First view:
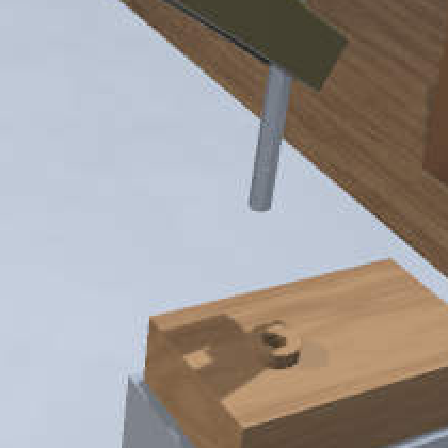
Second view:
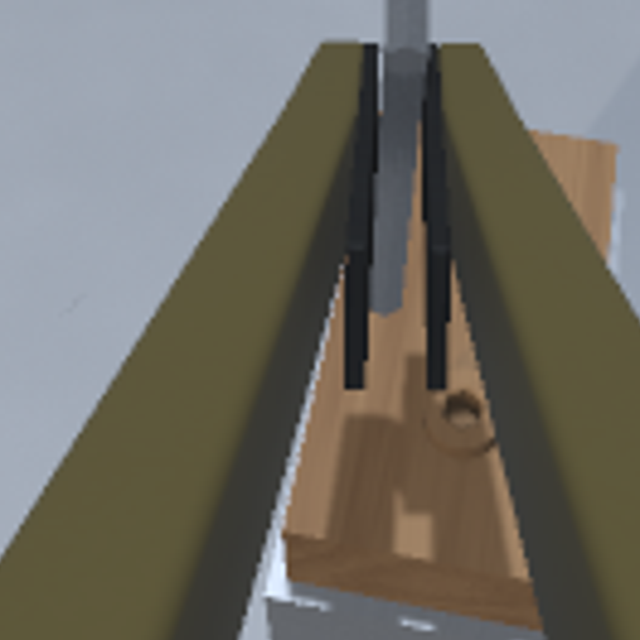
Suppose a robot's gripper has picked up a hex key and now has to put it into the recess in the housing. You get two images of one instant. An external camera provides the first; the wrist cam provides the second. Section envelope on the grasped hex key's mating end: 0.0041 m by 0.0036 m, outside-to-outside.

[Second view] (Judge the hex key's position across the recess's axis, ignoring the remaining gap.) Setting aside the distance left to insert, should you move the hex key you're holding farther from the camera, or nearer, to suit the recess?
Nearer

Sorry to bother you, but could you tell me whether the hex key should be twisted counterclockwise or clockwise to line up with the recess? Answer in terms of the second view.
Clockwise

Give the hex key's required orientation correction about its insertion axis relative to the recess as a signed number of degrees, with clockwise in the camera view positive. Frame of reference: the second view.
10°

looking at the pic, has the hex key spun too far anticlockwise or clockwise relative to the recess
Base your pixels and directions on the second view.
anticlockwise

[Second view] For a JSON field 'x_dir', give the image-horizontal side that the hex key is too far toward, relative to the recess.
left

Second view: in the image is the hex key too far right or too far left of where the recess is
too far left

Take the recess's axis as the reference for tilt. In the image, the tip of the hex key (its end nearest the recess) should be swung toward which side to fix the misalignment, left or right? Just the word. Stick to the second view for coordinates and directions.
right

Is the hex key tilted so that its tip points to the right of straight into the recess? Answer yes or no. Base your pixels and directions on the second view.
no

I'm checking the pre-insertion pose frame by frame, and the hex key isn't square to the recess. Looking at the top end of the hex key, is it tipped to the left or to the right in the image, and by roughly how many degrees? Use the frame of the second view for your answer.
To the right, about 2°
